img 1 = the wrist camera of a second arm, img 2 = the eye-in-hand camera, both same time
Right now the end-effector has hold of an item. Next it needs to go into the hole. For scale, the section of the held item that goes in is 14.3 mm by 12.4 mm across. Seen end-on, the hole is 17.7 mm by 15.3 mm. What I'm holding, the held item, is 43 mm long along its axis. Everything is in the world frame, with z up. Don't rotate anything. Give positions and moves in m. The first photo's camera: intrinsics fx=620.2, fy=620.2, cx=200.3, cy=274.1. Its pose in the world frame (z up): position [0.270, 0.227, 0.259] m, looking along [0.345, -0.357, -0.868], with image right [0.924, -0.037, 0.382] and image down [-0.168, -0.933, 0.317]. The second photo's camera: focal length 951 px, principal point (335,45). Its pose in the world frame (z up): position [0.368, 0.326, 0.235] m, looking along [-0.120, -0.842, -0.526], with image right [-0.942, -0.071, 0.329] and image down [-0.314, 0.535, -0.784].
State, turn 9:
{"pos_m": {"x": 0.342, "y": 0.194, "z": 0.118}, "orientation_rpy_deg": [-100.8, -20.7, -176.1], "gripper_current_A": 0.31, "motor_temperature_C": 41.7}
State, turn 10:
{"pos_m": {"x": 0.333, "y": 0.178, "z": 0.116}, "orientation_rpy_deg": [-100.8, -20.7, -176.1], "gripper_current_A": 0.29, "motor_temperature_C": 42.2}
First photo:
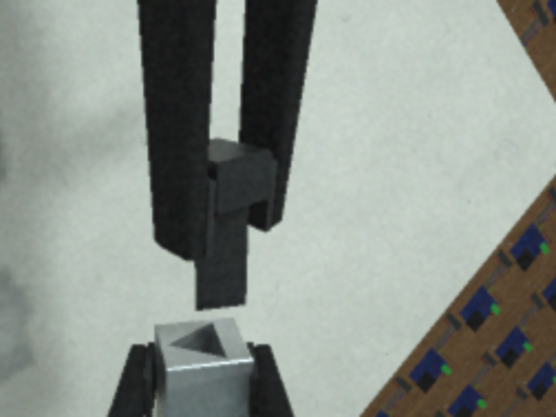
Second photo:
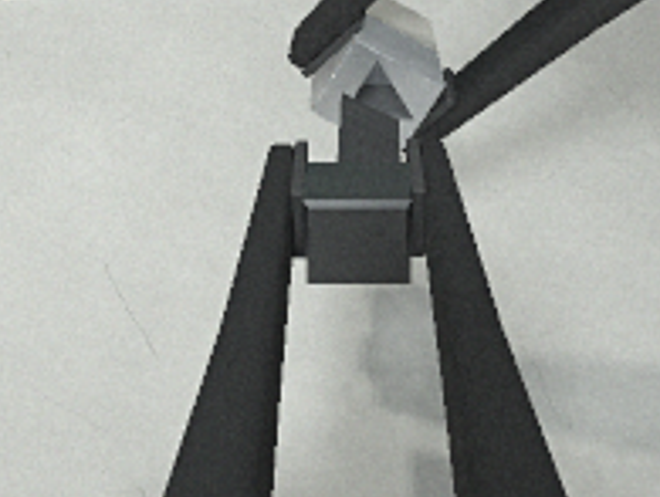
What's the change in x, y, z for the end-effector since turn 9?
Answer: {"x": -0.009, "y": -0.016, "z": -0.002}
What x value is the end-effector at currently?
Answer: 0.333 m
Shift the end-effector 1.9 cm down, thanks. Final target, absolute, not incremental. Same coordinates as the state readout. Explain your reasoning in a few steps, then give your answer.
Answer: Now at {"x": 0.333, "y": 0.178, "z": 0.116}
Move by {"x": 0.000, "y": 0.000, "z": -0.019}
x: 0.333 + 0.000 = 0.333
y: 0.178 + 0.000 = 0.178
z: 0.116 - 0.019 = 0.097
=> {"x": 0.333, "y": 0.178, "z": 0.097}
